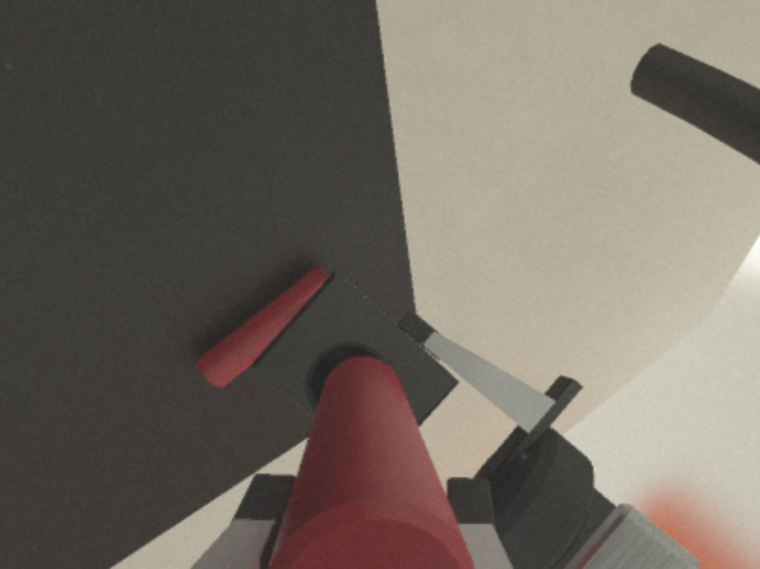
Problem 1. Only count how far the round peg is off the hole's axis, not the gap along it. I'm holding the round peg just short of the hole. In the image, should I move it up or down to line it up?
up
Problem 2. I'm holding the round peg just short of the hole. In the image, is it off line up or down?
down
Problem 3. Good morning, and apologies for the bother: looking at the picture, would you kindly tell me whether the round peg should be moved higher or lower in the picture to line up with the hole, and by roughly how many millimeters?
Higher, by 2 mm
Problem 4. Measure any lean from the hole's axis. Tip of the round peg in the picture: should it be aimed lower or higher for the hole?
lower
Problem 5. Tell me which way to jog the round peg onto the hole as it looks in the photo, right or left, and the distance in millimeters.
Left, 5 millimeters
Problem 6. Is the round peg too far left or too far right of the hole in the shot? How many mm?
Right, 5 mm
